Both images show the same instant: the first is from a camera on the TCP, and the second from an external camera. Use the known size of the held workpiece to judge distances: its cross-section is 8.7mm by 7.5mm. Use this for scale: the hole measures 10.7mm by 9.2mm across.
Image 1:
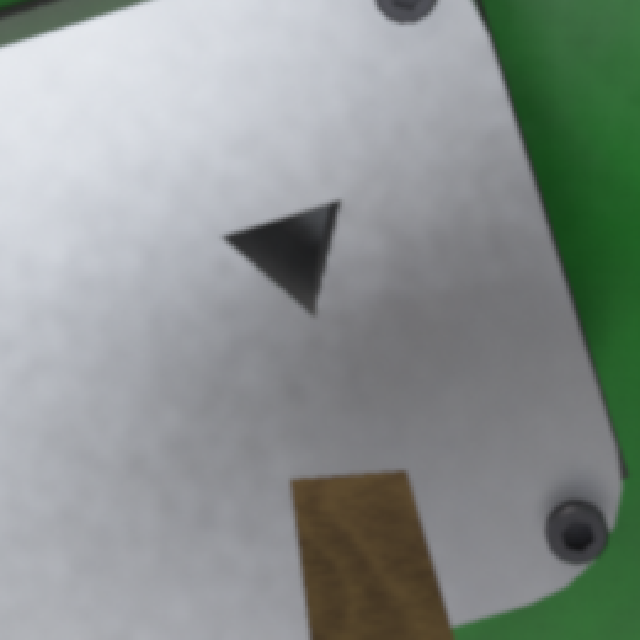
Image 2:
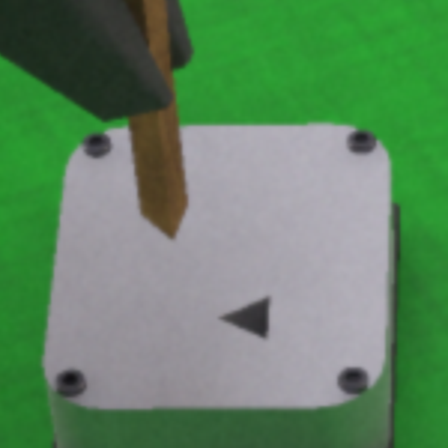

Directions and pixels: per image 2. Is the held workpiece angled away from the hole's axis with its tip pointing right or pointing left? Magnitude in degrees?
0°
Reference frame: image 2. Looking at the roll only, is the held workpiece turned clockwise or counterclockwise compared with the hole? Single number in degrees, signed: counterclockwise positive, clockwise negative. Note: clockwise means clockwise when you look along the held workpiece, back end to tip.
-15
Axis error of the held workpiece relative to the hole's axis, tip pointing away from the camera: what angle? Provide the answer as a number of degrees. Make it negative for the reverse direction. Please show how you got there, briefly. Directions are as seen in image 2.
If it were straight, the held workpiece would be seen about 44° from end-on
It's seen about 40° from end-on
Its back end leans 44 - 40 = 4° closer to the camera, so its tip points farther from the camera
Answer: +4
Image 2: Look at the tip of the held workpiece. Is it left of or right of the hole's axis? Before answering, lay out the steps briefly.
Tip at (167, 220), hole at (251, 317)
Gap along the axis ≈ 26.5 mm
Pushed straight in, it lands at (179, 322)
Its miss has a component of 72.0 px left
Scale that way ≈ 5.54 px/mm
Offset = 72.0 / 5.54 = 13.0 mm
Answer: Left
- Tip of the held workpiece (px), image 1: (350, 506)
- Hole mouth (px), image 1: (292, 252)
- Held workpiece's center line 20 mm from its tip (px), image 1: (372, 618)
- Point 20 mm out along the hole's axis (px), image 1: (285, 323)
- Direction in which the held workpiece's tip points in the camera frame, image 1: [-0.07, -0.14, 0.99]
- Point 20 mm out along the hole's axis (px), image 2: (244, 240)
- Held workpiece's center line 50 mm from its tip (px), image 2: (143, 24)
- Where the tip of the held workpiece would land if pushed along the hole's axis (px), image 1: (349, 386)
